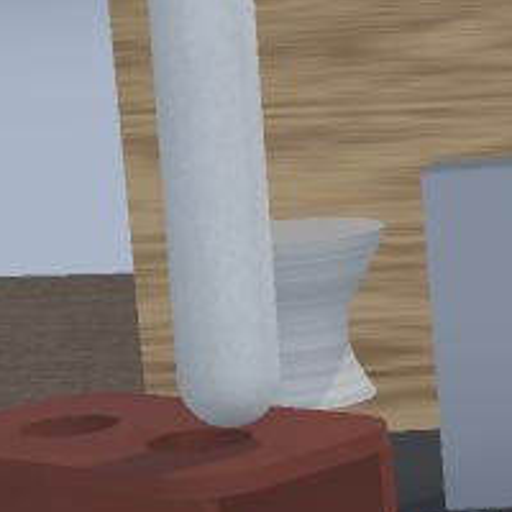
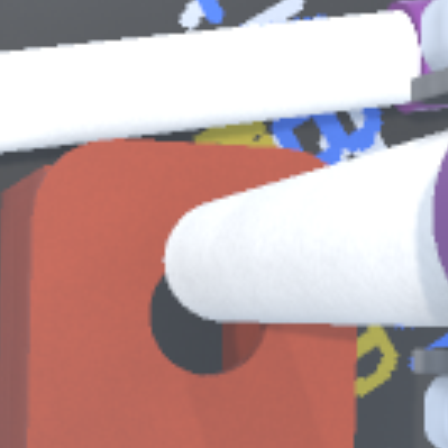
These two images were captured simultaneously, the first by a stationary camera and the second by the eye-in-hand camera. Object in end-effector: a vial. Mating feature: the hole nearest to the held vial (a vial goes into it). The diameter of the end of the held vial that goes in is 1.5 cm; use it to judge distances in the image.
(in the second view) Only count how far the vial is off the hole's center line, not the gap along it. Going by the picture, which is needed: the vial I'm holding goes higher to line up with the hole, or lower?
lower
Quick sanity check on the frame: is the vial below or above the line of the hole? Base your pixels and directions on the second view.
Above
